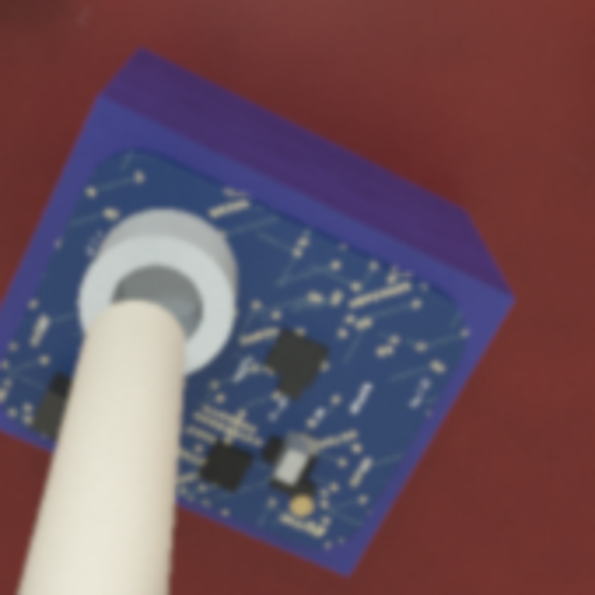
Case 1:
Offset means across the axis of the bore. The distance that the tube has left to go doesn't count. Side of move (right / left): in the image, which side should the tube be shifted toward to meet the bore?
Right

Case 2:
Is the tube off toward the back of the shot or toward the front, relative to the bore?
Toward the front

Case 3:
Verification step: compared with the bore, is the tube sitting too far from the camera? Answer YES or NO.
NO

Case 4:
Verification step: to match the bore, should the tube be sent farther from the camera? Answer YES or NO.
YES

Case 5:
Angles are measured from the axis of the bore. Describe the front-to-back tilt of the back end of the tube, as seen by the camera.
Leaning away from the camera

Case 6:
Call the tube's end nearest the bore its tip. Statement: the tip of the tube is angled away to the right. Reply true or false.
false
